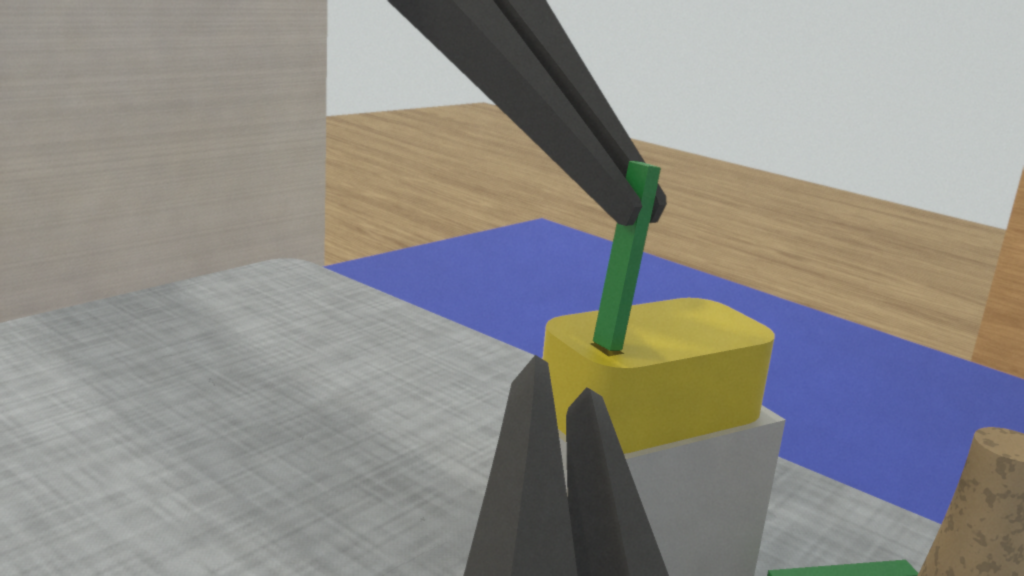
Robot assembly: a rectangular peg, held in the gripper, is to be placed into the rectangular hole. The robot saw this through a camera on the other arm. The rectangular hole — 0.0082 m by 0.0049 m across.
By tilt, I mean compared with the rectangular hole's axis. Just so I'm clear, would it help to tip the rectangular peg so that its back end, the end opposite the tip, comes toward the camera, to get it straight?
Yes
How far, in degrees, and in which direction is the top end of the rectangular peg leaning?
4° to the right
